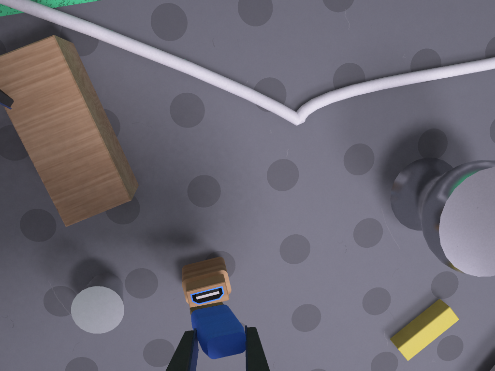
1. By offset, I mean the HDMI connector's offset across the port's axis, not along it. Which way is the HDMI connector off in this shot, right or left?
It's off to the left.
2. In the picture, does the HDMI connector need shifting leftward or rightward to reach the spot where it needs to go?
It needs shifting rightward.
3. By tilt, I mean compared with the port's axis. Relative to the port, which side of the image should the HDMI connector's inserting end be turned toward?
Right
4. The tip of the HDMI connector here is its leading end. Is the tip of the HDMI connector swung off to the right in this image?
No.
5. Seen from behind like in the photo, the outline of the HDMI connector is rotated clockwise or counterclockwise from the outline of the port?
clockwise
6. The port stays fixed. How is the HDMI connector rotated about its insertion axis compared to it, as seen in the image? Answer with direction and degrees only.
clockwise 8 degrees
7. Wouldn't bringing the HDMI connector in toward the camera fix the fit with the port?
No
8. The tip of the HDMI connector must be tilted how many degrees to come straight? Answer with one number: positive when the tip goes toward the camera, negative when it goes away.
+6°
